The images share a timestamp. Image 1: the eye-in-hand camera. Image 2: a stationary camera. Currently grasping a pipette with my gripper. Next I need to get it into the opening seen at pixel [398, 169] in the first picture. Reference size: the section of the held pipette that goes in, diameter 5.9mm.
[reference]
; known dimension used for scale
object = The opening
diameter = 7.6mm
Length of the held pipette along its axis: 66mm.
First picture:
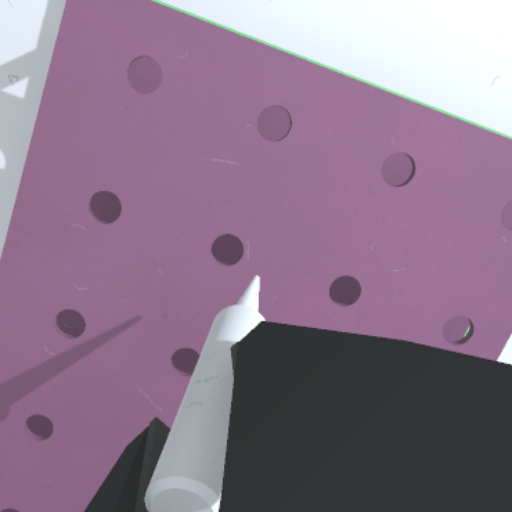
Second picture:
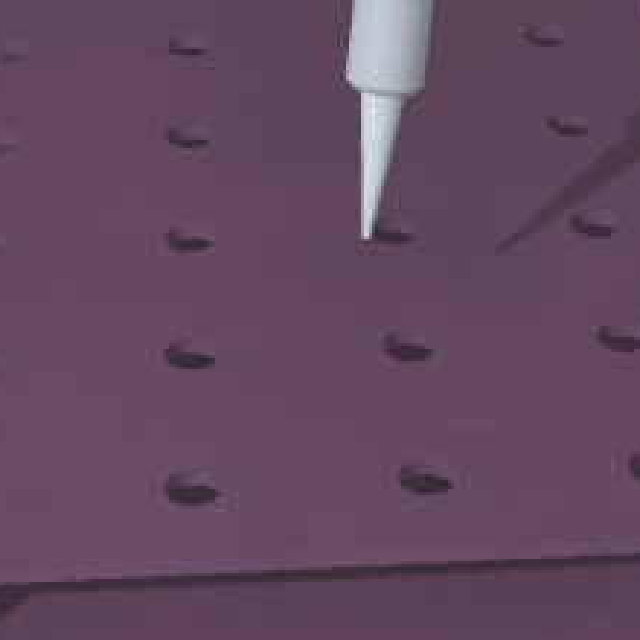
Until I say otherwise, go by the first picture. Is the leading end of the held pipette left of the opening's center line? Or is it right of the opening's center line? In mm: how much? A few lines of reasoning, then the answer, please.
Leading end at [256, 278], opening at [398, 169]
Gap along the axis ≈ 17.6 mm
Pushed straight in, it lands at [250, 259]
Its miss has a component of 141.9 px left
Scale that way ≈ 4.39 px/mm
Offset = 141.9 / 4.39 = 32.3 mm
Final answer: Left, 32.3 mm

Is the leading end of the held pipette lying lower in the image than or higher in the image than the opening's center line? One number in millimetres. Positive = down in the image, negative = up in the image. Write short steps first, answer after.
Leading end at [256, 278], opening at [398, 169]
Gap along the axis ≈ 17.6 mm
Pushed straight in, it lands at [250, 259]
Its miss has a component of 89.5 px down in the image
Scale that way ≈ 4.41 px/mm
Offset = 89.5 / 4.41 = 20.3 mm
Final answer: +20.3

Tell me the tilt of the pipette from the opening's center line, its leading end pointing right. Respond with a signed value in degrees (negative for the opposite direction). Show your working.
Leading end at [256, 278]
50 mm back along its center line: [208, 430]
If it were straight, that would be at [285, 371]
The difference has a component of 74.1 px left
At about 7.17 px/mm, that's 74.1 / 7.17 = 10.3 mm
Its rear end leans asin(10.3 / 50) = 12° that way, so its leading end points right
Final answer: +12

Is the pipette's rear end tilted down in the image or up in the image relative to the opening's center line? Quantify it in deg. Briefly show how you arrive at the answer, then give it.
Leading end at [256, 278]
50 mm back along its center line: [208, 430]
If it were straight, that would be at [285, 371]
The difference has a component of 65.6 px down in the image
At about 6.52 px/mm, that's 65.6 / 6.52 = 10.1 mm
Its rear end leans asin(10.1 / 50) = 12° that way, so its leading end points up in the image
Final answer: Down, 12 deg
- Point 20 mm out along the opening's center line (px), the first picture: [427, 179]
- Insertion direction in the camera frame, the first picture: [0.01, -0.33, 0.94]
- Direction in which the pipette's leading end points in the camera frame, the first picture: [0.21, -0.51, 0.84]
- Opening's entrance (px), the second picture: [193, 487]
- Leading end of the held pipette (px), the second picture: [366, 237]
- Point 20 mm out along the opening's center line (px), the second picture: [187, 357]
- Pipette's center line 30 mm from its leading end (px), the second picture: [391, 17]
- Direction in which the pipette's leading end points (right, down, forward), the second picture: [-0.12, 0.95, 0.28]
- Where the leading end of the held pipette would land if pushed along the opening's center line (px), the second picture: [367, 346]

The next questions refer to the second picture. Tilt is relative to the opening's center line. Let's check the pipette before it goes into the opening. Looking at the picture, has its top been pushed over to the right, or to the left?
Right

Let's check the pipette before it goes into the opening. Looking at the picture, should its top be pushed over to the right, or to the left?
Left

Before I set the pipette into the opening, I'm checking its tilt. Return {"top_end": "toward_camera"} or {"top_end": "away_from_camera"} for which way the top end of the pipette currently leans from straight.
{"top_end": "away_from_camera"}

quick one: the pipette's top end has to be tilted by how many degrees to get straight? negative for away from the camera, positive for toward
+15°
